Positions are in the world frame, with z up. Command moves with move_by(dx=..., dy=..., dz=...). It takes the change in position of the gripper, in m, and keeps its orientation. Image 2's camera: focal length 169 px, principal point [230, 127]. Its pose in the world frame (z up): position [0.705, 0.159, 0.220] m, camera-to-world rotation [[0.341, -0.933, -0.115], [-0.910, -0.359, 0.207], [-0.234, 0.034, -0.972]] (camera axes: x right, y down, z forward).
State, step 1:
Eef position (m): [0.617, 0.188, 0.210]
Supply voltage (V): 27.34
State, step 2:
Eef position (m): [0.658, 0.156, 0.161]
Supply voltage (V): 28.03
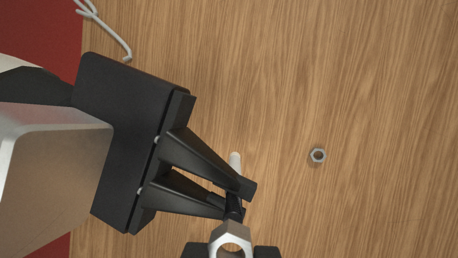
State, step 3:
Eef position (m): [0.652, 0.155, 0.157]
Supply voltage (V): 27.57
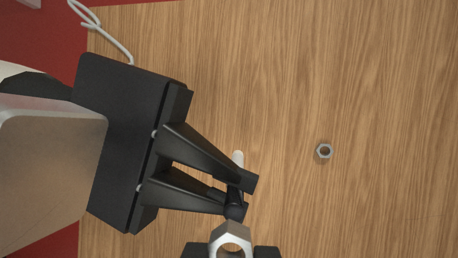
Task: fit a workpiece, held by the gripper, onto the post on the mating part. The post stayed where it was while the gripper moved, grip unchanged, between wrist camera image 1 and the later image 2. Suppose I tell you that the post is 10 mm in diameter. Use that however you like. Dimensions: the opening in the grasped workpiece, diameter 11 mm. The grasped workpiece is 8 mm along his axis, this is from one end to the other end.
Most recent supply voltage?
27.57 V
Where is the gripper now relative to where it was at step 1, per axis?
[0.035, -0.033, -0.053]
